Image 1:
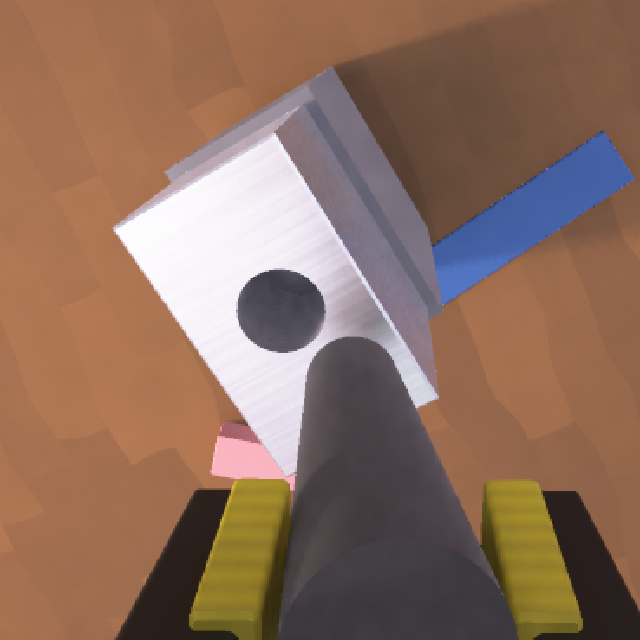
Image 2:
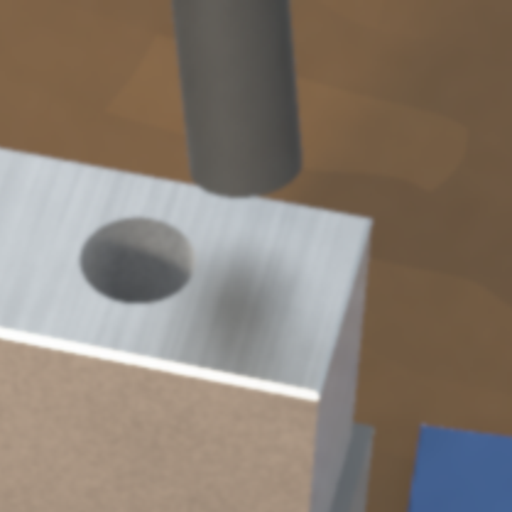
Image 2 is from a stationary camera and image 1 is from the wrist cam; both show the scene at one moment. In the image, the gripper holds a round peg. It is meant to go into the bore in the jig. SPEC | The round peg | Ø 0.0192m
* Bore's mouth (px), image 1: [280, 311]
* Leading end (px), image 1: [352, 382]
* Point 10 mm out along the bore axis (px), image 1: [274, 328]
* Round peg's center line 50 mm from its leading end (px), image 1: [364, 455]
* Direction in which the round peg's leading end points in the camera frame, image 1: [-0.08, -0.01, 1.00]
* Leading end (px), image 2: [246, 166]
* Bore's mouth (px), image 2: [137, 260]
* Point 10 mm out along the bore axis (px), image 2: [138, 220]
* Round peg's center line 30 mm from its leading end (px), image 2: [231, 11]
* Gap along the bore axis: 17.5 mm
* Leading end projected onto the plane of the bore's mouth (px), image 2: [242, 236]
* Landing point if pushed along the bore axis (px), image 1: [355, 348]

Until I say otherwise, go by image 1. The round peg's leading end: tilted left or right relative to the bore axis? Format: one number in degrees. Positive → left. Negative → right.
1

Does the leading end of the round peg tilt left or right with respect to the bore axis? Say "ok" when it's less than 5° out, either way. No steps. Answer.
ok

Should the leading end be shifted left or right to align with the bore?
Left

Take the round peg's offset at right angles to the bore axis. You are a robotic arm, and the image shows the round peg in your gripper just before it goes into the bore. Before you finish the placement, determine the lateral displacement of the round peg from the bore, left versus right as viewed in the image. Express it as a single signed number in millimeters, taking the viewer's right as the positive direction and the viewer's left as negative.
+18.4 mm

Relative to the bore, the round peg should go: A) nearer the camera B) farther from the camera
A

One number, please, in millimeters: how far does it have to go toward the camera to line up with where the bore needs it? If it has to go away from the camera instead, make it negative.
+4.9 mm

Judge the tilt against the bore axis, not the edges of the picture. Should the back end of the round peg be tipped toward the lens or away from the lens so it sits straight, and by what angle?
Away from the lens, 14°

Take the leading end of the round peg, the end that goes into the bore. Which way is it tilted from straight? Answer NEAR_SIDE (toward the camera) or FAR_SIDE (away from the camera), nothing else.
FAR_SIDE

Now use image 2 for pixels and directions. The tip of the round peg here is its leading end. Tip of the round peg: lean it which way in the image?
Left

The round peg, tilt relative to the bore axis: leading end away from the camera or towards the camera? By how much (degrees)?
Towards, 13°

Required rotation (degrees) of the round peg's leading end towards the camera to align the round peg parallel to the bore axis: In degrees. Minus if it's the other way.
-13
